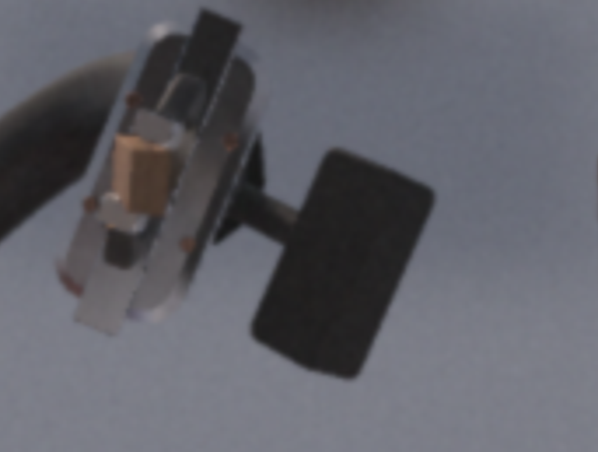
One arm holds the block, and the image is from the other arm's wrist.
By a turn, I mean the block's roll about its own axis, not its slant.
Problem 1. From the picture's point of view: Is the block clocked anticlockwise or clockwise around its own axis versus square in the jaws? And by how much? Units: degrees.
Anticlockwise, 19°
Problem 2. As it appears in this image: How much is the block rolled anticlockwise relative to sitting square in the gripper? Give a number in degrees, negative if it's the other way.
19
